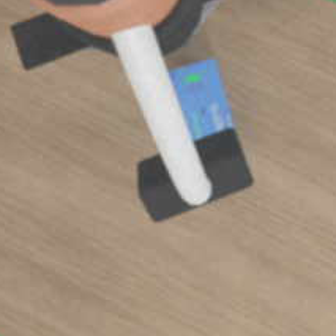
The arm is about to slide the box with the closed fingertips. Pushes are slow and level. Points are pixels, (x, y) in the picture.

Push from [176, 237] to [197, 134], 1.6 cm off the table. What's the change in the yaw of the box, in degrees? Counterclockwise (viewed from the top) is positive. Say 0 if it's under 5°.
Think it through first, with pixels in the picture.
In the picture, it goes mostly up.
The center of mass is at [203, 109].
The push's line passes through the center of mass.
Pushing up, through the center of mass, slides it with almost no turn.
Answer: 0
